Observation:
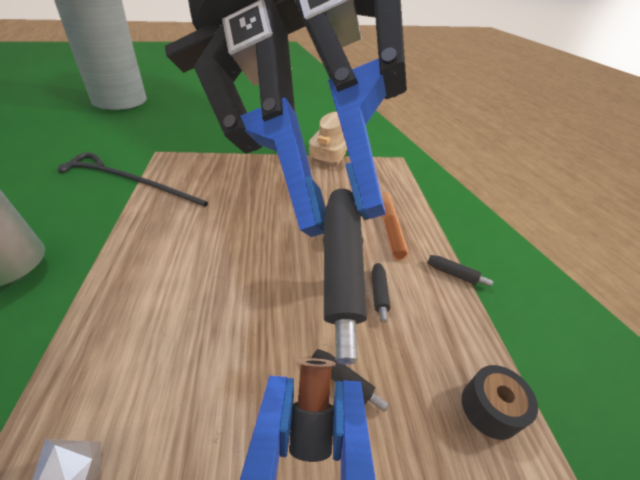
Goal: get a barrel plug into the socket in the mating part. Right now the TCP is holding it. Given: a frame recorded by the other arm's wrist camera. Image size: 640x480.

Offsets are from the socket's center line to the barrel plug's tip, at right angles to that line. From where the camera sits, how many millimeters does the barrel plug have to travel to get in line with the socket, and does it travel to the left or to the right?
8 mm, to the left
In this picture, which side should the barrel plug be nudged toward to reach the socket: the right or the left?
It should be nudged toward the left.
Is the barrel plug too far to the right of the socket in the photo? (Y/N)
Y
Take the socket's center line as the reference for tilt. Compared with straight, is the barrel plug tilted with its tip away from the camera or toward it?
It's tilted with its tip toward the camera.
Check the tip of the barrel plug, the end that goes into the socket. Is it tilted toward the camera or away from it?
Toward the camera
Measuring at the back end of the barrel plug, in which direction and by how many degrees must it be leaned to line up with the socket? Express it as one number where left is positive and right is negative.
-4°
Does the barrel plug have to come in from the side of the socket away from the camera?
No
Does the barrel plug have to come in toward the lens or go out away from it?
out
